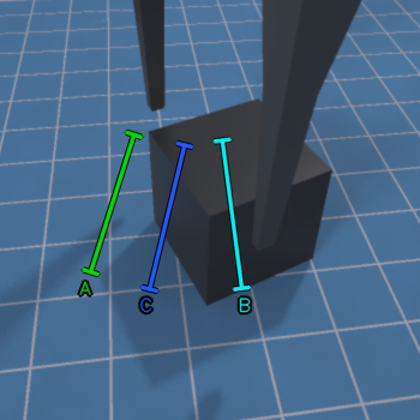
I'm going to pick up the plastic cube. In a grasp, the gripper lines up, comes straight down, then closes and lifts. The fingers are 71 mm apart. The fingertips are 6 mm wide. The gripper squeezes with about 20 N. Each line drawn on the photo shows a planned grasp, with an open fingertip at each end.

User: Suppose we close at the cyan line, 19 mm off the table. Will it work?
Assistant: Yes.
